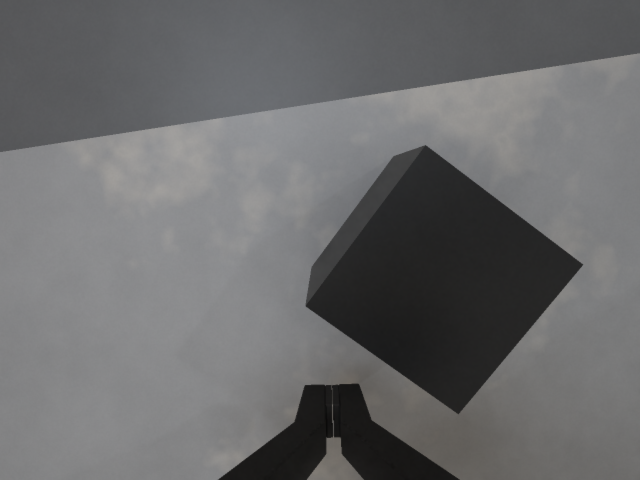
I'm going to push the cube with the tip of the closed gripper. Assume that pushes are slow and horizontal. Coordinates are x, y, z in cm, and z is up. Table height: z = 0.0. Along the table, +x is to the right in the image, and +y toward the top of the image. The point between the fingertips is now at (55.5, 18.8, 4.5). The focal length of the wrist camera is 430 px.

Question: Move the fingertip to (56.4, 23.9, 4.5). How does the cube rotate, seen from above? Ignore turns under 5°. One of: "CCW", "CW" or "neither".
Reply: CW
